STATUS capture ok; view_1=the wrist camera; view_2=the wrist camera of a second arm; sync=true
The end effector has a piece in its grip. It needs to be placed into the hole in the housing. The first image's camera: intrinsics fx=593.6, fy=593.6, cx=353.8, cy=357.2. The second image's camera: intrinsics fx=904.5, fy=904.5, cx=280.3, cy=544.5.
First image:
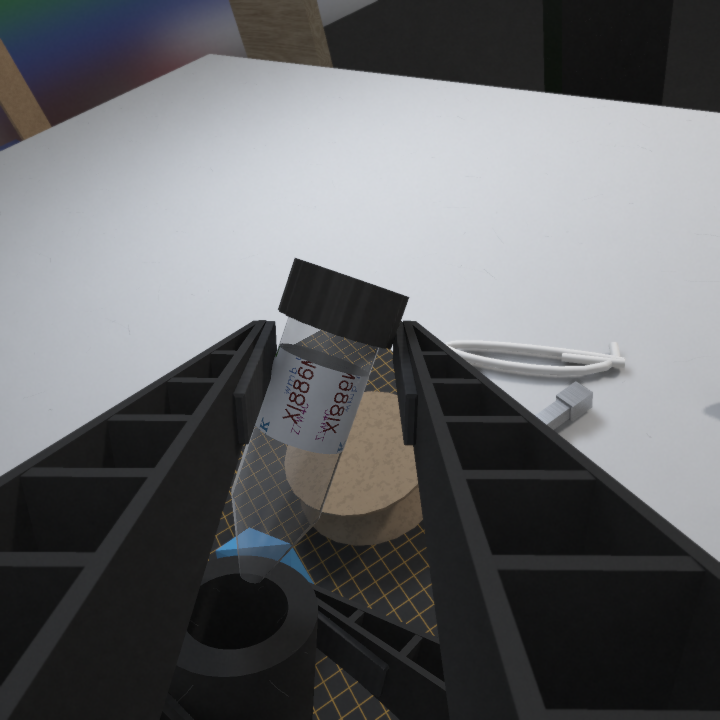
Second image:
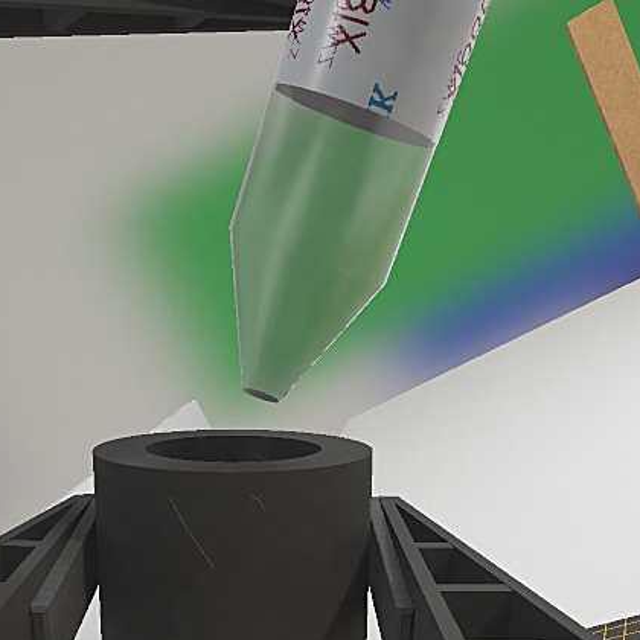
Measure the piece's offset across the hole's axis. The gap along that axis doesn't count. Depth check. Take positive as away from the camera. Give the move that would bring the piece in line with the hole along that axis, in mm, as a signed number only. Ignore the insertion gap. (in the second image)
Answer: +1
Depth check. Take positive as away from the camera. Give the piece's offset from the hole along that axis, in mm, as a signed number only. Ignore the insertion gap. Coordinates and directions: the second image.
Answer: -1
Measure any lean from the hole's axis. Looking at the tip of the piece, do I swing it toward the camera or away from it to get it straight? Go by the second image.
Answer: Toward
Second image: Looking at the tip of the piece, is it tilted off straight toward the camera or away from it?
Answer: Away
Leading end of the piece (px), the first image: (250, 576)
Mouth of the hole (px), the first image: (236, 608)
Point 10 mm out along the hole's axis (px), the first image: (236, 570)
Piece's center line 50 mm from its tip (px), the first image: (323, 361)
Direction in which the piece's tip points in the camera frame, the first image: [-0.32, 0.94, 0.12]
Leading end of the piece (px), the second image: (260, 395)
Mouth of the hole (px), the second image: (233, 447)
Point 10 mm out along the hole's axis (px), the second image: (233, 368)
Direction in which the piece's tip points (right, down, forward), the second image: [-0.32, 0.89, 0.33]
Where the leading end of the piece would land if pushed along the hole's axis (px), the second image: (260, 448)
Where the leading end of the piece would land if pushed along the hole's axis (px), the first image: (250, 601)
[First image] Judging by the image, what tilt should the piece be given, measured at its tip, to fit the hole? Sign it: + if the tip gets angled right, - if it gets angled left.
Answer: 17°
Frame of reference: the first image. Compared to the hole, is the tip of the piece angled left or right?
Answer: Left.
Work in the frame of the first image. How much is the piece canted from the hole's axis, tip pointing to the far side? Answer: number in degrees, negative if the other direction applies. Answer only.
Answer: -9
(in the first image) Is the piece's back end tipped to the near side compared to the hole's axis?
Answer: No
